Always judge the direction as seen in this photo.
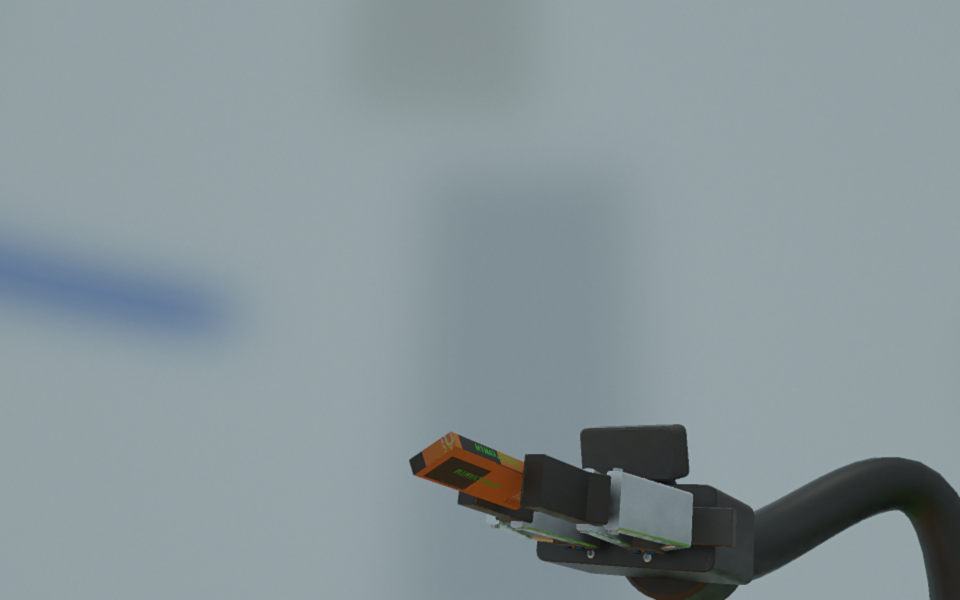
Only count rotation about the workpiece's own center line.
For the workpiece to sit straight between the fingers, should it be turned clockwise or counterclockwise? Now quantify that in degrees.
Clockwise, 30°
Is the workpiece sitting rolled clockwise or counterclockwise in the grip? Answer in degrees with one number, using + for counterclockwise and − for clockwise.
+30
